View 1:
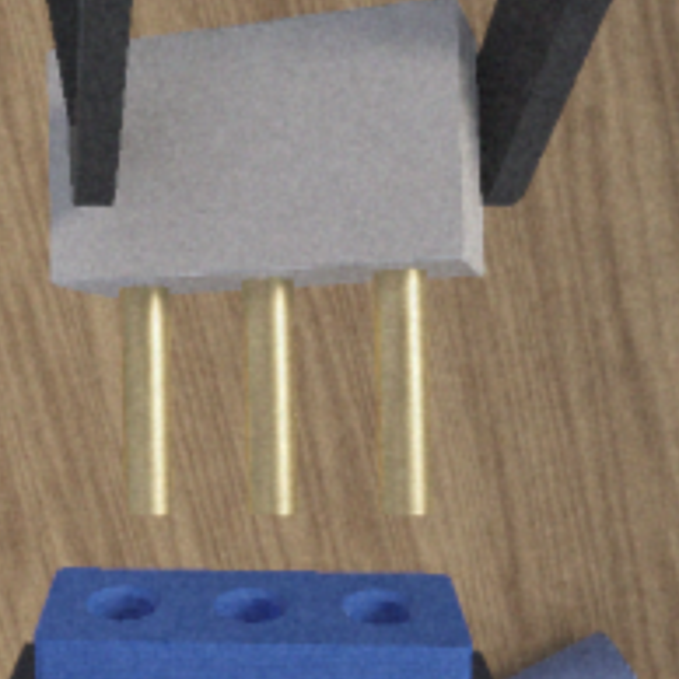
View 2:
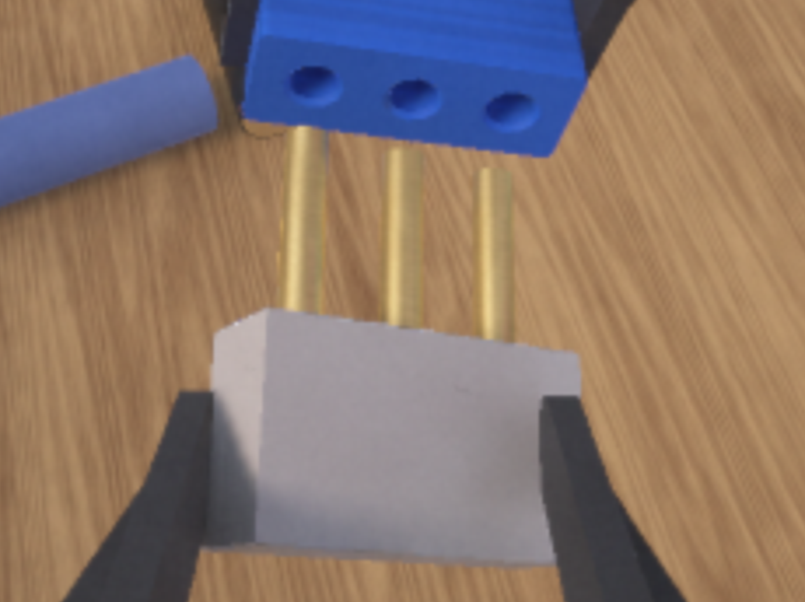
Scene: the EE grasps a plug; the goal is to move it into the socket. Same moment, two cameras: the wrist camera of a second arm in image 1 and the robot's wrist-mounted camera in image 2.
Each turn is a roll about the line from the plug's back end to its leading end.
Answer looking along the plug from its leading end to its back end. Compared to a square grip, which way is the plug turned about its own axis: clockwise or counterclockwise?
Counterclockwise

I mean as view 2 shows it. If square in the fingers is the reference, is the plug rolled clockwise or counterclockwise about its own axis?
Clockwise

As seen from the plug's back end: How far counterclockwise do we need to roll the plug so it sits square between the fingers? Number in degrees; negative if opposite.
29

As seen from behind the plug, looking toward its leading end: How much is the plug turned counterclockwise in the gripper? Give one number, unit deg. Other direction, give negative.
-29
